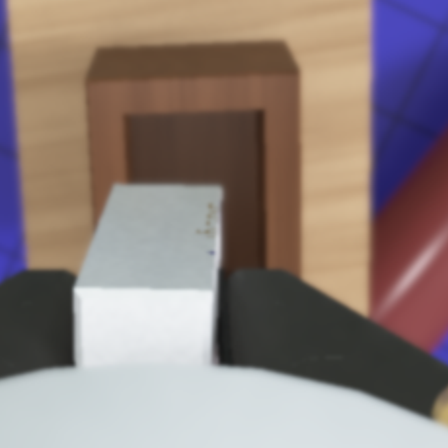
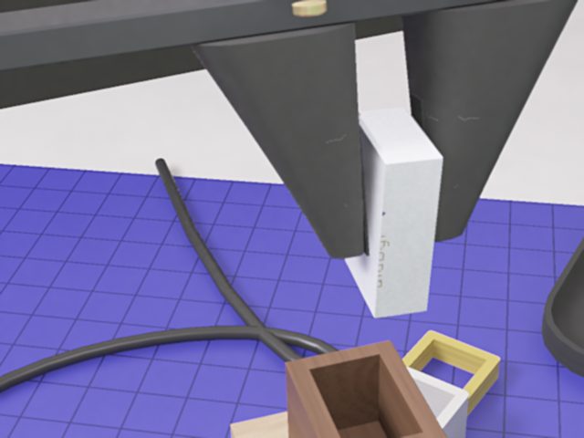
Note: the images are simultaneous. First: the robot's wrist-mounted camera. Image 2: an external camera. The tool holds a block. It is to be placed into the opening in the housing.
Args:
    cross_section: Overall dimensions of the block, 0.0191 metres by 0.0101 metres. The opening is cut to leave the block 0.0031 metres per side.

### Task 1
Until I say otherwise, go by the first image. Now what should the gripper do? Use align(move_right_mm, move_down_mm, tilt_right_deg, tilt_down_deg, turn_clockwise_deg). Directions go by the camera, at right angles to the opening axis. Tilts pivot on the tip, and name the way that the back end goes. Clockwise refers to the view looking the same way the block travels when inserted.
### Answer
align(3.3, 1.7, 3, 0, -2)

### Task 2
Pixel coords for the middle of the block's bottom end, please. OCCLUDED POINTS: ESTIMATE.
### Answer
(167, 280)

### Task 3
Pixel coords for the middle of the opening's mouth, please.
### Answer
(197, 218)

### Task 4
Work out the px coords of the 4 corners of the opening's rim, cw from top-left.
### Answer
(122, 114), (264, 108), (267, 318), (133, 322)

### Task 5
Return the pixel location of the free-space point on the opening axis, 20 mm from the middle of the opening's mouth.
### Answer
(199, 268)

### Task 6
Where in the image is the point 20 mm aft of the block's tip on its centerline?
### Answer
(154, 351)

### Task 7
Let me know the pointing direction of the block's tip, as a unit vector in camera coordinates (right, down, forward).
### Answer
[0.07, -0.34, 0.94]

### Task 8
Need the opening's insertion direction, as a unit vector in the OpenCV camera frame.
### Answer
[0.02, -0.34, 0.94]

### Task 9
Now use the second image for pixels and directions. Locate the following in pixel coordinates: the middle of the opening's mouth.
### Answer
(363, 399)

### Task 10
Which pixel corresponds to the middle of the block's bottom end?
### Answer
(384, 286)

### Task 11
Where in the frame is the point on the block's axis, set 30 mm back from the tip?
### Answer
(395, 148)

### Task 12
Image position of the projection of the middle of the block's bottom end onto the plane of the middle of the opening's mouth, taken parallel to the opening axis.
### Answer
(381, 402)

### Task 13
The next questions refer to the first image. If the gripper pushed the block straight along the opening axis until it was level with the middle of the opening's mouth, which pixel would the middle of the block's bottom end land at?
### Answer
(168, 204)
